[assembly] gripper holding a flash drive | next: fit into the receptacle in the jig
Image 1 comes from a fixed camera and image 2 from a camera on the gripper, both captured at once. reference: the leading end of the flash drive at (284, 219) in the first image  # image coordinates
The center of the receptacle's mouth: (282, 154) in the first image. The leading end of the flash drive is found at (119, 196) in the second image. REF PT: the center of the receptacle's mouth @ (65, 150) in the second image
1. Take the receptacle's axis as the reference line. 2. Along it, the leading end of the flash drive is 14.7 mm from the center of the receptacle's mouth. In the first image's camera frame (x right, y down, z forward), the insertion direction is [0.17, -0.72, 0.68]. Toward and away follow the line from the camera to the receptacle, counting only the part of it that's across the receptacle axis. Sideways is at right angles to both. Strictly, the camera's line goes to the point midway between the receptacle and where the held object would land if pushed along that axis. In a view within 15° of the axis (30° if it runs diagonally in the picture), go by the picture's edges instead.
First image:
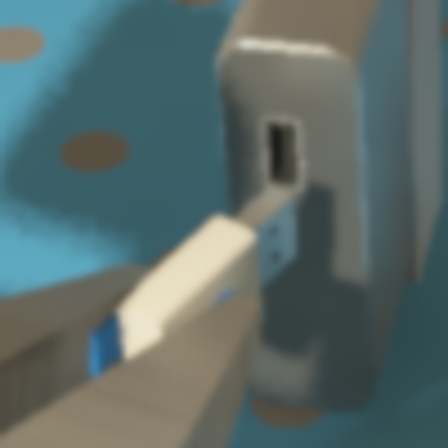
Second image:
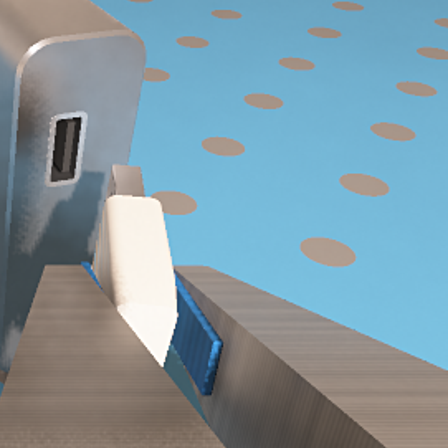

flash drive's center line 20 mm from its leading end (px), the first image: (208, 290)
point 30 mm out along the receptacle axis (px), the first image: (240, 270)

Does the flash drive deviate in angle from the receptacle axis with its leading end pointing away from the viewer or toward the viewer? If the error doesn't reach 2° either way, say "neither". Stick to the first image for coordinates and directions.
toward

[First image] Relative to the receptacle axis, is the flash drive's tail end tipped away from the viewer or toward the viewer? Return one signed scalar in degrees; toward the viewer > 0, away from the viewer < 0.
-9
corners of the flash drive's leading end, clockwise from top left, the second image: (112, 163), (141, 165), (127, 228), (100, 226)
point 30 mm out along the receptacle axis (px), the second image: (148, 244)
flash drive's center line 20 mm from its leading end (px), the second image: (128, 271)
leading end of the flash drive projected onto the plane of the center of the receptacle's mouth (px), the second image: (82, 155)
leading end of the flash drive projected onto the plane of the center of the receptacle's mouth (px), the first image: (303, 164)

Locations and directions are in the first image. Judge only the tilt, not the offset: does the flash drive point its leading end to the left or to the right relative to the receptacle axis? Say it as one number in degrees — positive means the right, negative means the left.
+21

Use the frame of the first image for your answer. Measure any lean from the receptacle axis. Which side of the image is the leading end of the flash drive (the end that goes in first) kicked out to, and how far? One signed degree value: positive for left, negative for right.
-21°

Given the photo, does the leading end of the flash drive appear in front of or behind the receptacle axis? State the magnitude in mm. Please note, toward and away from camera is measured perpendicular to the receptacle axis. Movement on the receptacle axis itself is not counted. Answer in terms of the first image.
0 mm
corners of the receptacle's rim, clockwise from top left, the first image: (265, 121), (294, 123), (298, 187), (270, 184)

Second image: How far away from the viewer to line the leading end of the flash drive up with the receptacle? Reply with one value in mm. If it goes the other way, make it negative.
-3
